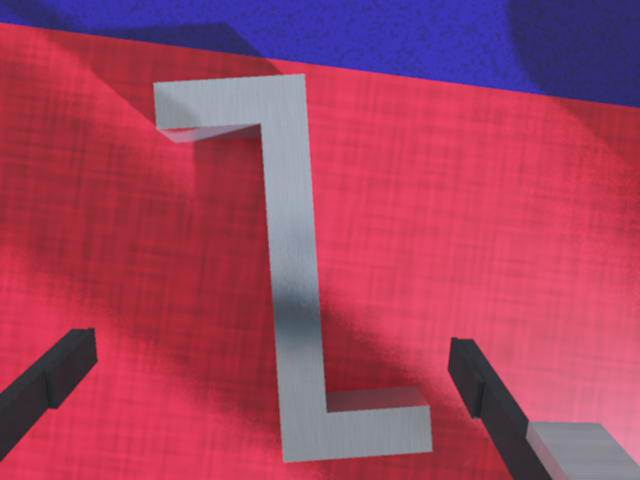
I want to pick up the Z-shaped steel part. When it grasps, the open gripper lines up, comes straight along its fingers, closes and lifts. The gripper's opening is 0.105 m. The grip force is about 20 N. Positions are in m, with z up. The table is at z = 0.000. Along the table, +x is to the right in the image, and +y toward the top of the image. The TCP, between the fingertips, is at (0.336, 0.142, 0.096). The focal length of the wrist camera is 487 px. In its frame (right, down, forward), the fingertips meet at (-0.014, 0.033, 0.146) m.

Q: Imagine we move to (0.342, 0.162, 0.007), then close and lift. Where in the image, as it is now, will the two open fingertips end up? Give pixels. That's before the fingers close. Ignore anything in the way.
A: (190, 261) and (408, 267)

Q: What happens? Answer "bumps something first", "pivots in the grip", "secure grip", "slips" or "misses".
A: secure grip

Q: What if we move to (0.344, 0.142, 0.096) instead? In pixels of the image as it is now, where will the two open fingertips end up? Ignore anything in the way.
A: (124, 344) and (475, 353)

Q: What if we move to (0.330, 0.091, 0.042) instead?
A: (140, 441) and (397, 446)
